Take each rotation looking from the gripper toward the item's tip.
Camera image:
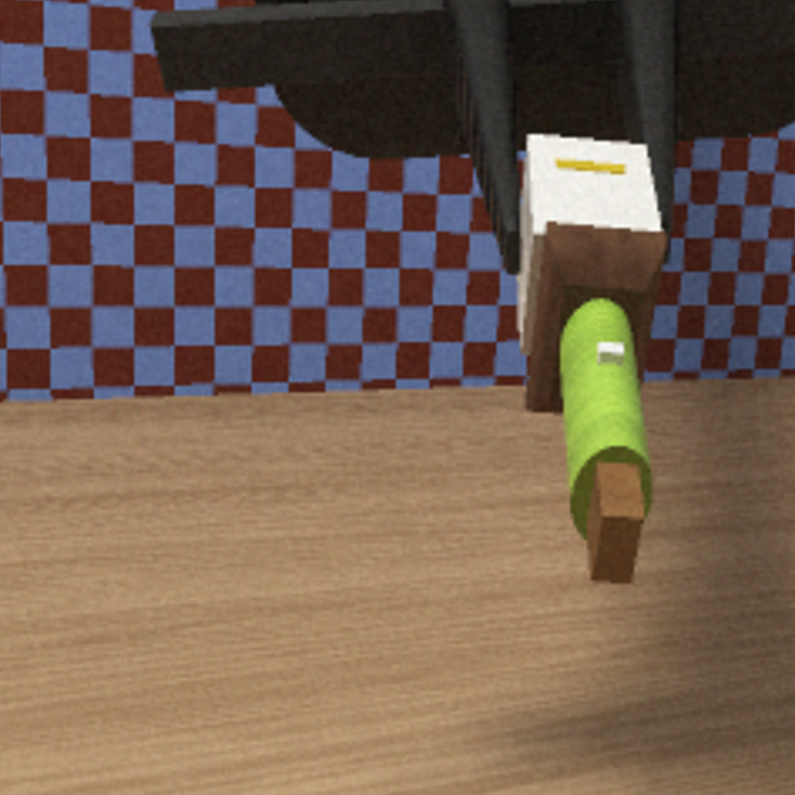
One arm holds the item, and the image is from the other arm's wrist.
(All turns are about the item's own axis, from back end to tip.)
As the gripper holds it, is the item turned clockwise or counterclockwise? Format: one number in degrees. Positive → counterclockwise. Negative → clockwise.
+10
